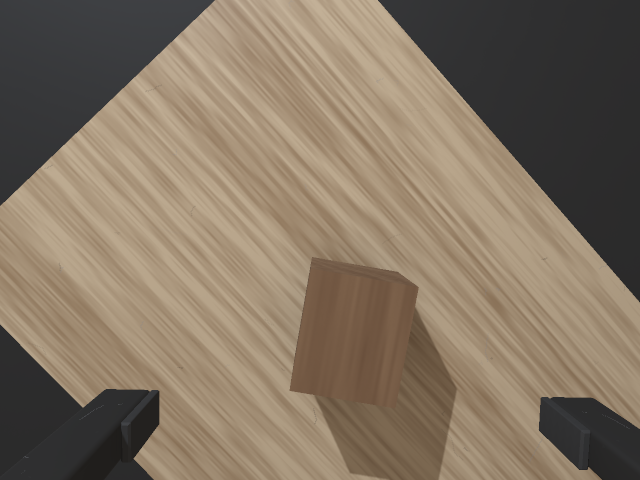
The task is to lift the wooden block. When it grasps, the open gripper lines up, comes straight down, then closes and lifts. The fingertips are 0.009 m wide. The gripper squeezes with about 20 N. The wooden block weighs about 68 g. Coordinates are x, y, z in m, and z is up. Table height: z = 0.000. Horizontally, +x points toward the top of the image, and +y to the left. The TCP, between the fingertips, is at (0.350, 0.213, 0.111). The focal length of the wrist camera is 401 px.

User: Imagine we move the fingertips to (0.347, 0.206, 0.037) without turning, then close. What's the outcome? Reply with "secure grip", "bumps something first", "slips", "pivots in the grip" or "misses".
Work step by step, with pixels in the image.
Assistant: Open fingertips: (240, 331) and (463, 336)
Their height above the table: 0.037 m
Way in: clear.
The fingers overlap it by 0.008 m from their tips.
Width at the pads: 0.048 m
Once gripped, the pads press on it about 10° from head-on.
Weight: about 68 g
Center of mass: (349, 324), 0.000 m horizontally from the middle of where it's gripped
The pads can hold that.
Answer: secure grip

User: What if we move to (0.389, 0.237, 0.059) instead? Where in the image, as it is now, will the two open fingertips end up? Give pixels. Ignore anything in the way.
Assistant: (147, 243) and (407, 248)

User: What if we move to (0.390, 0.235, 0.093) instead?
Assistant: (105, 246) and (438, 253)
